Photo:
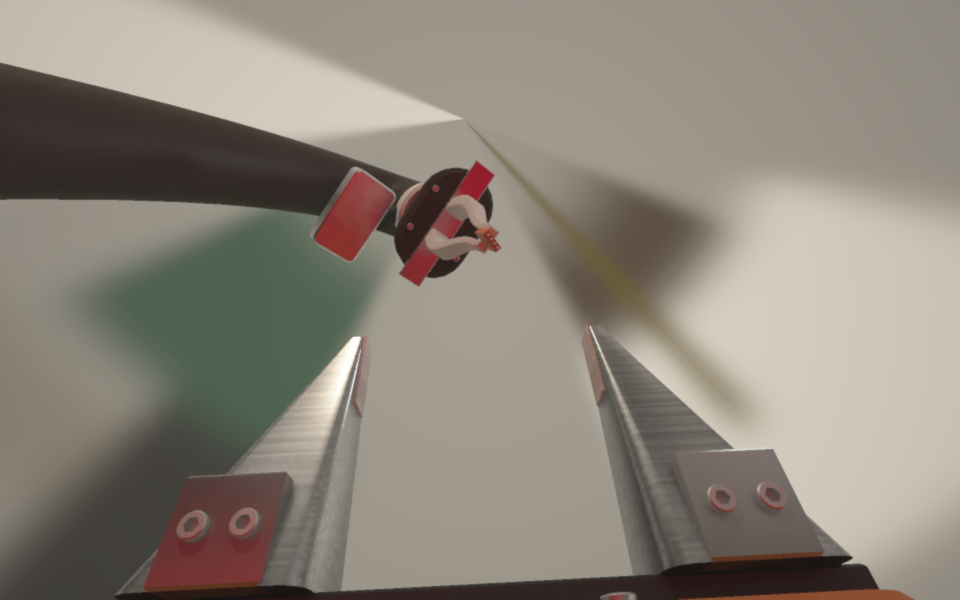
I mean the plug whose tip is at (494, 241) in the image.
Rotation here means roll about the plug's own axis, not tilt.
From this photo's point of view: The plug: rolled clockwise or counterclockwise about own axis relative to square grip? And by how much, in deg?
clockwise, 19°
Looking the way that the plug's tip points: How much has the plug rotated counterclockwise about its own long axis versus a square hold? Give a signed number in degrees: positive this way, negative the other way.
19
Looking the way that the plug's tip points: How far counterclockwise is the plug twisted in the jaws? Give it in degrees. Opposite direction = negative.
19
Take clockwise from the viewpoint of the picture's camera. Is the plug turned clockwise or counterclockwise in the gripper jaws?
clockwise
